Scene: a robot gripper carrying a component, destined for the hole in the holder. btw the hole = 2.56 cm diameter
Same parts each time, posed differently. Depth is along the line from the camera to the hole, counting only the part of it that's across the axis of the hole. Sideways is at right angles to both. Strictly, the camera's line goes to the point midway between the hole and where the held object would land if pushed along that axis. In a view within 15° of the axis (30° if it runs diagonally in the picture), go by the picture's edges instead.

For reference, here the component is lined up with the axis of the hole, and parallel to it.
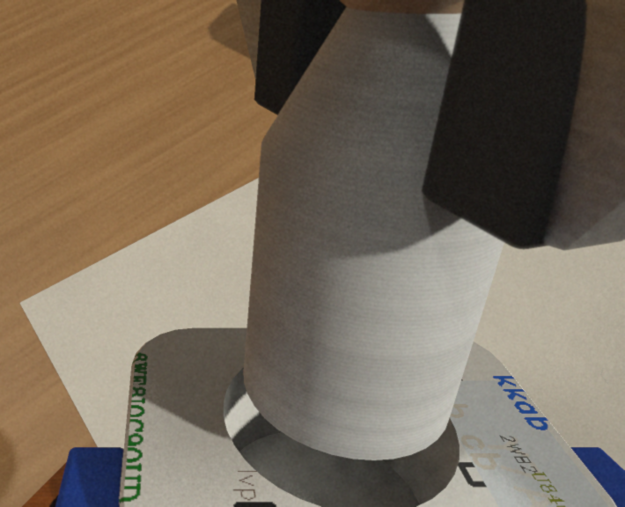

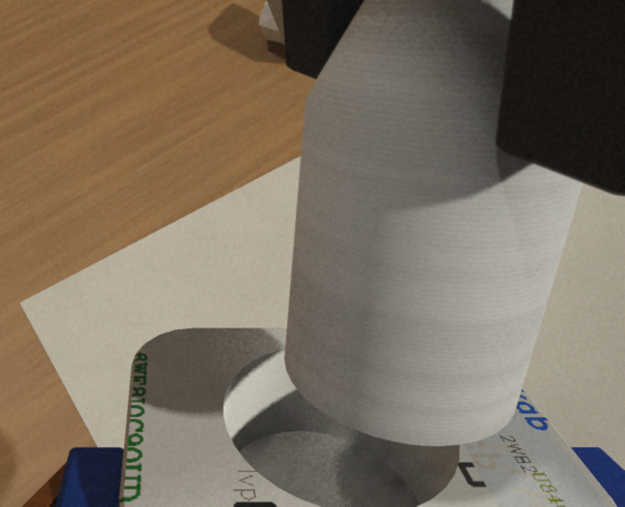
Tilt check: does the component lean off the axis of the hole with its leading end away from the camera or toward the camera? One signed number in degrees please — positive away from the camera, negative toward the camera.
-3
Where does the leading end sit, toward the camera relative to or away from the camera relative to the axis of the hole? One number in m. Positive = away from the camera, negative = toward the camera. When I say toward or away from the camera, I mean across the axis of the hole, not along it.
-0.0016
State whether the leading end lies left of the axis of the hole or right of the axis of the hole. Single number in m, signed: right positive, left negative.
0.0046
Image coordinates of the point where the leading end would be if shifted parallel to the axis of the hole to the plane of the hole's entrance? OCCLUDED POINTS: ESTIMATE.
(377, 437)
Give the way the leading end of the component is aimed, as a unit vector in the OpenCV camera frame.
[0.02, 0.91, 0.41]

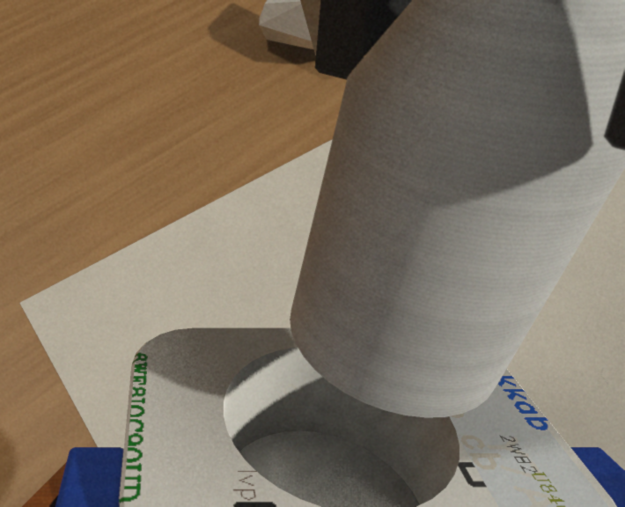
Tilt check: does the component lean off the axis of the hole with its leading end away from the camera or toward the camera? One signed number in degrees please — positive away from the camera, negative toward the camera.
6
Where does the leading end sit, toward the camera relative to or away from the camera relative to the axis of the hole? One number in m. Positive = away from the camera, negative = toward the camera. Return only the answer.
0.0037
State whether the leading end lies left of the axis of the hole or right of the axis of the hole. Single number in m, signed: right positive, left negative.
0.0037
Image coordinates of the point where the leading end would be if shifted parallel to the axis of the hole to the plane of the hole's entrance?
(374, 404)
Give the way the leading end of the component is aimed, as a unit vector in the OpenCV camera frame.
[-0.06, 0.81, 0.59]

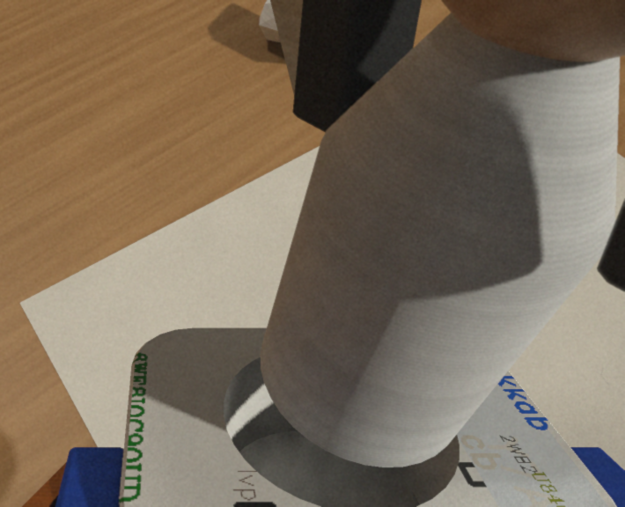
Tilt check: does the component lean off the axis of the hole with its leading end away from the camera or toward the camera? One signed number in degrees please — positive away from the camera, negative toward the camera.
13
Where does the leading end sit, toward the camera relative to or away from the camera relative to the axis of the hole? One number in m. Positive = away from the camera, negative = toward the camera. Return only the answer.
0.0011
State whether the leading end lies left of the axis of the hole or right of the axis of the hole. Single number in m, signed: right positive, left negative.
0.0014
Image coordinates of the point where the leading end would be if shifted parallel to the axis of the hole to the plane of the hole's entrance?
(349, 412)
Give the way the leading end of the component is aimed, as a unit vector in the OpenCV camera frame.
[-0.07, 0.73, 0.68]

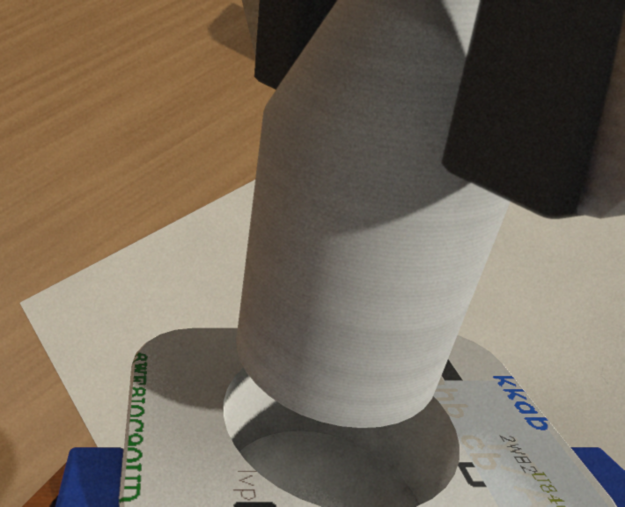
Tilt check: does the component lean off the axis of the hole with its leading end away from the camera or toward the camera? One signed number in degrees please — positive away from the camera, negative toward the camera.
4
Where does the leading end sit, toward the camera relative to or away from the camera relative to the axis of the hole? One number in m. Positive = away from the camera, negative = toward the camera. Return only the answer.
0.0020
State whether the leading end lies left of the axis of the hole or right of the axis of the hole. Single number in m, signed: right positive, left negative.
-0.0015
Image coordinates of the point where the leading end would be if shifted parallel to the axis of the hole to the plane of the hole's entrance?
(324, 400)
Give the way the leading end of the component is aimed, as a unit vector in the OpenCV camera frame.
[-0.03, 0.84, 0.54]

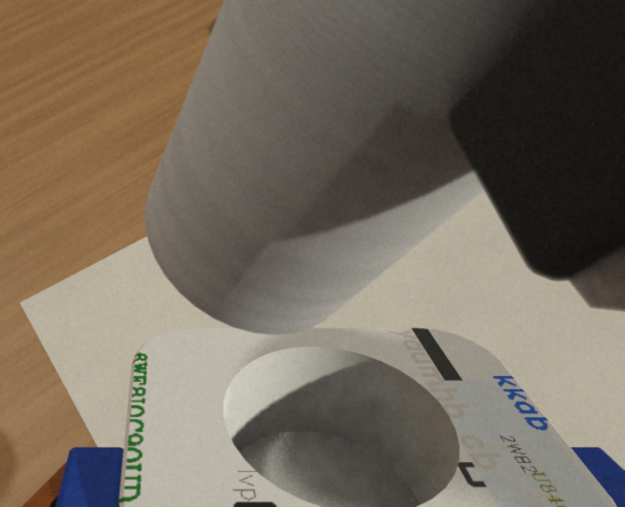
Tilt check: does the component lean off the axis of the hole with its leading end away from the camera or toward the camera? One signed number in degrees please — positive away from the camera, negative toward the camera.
26
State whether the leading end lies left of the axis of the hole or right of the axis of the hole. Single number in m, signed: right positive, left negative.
-0.0110
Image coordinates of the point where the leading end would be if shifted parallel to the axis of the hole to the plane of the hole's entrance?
(238, 405)
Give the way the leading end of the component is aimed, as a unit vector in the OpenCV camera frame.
[-0.26, 0.50, 0.83]

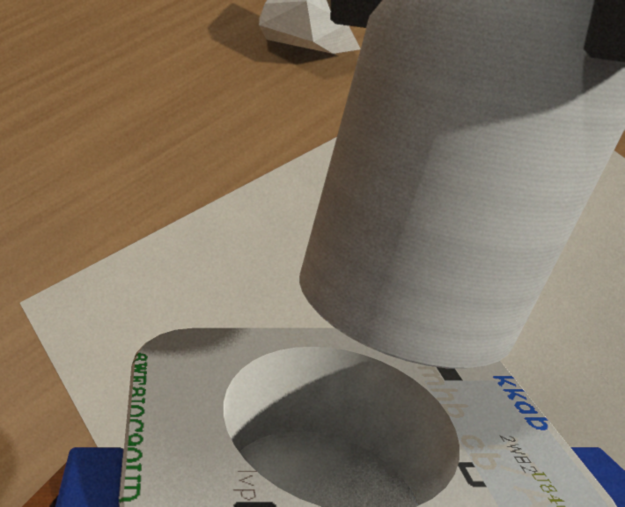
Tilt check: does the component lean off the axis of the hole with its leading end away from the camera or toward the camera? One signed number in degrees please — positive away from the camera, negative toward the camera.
-3
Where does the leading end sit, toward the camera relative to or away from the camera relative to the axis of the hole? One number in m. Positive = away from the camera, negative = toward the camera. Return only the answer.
0.0041
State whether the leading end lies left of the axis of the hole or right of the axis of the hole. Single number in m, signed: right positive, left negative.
0.0041
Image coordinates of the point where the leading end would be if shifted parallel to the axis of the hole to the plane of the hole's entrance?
(377, 402)
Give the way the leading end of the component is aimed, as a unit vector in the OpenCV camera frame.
[-0.12, 0.87, 0.47]

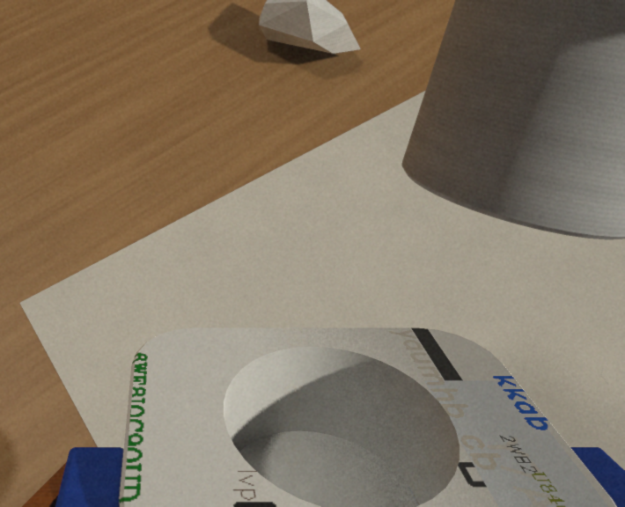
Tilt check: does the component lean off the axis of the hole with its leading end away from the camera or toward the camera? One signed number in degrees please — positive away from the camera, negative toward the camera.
-5
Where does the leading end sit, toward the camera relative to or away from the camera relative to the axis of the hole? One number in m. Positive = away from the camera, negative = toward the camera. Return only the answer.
0.0103
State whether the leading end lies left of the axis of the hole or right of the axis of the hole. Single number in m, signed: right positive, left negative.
0.0114
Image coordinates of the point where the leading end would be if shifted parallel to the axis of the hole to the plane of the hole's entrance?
(452, 392)
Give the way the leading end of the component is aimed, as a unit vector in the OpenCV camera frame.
[-0.14, 0.89, 0.44]
